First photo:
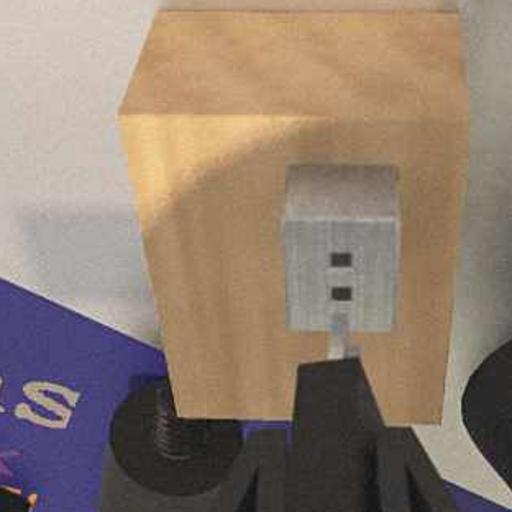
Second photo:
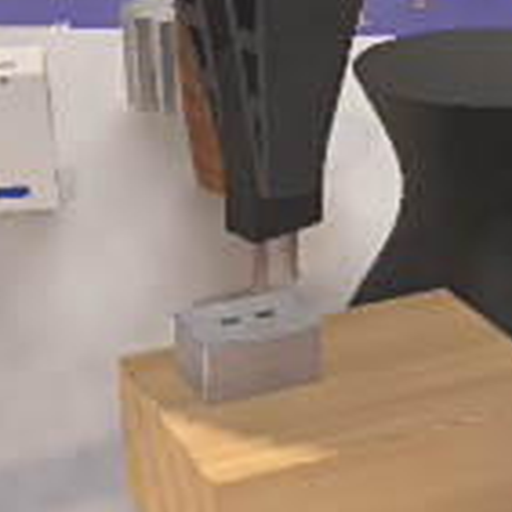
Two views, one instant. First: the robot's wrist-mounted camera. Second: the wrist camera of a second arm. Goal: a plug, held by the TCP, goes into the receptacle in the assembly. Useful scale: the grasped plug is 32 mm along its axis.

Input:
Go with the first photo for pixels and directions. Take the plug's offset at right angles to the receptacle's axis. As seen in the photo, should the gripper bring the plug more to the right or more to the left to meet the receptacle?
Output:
It should bring it more to the left.
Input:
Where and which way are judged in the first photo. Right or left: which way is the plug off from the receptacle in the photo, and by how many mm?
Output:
Right, 0.9 mm
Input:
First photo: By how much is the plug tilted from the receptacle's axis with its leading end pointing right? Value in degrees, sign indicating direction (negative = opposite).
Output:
+1
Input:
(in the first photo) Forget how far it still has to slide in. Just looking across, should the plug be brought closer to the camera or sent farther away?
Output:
closer
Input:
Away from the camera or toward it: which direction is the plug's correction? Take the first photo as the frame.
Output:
Toward the camera.
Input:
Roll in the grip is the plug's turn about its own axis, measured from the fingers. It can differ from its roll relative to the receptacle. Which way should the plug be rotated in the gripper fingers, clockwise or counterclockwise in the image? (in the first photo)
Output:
Clockwise
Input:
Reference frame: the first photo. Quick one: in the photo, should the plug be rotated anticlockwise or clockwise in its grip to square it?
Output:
It should be rotated clockwise in its grip.
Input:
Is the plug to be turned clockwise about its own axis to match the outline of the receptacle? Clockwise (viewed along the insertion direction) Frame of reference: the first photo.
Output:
Yes
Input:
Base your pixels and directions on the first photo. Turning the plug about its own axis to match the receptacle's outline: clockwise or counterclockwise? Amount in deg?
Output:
Clockwise, 14°
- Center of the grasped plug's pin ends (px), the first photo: (346, 334)
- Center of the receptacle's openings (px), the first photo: (340, 279)
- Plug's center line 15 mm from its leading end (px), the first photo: (339, 455)
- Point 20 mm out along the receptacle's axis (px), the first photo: (332, 439)
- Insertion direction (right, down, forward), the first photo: [0.06, -0.64, 0.77]
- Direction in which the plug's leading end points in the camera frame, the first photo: [0.07, -0.63, 0.77]
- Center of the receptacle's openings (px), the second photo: (246, 316)
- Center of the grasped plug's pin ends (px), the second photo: (275, 283)
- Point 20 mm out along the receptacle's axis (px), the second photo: (242, 173)
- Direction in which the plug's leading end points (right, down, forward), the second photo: [0.04, 0.84, 0.54]
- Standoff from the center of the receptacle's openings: 3.6 mm
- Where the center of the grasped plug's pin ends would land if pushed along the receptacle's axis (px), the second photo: (276, 307)
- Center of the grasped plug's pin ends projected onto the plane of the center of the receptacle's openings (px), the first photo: (347, 308)
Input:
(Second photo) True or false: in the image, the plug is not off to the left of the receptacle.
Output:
True
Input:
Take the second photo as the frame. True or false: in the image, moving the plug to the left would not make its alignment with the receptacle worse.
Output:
True
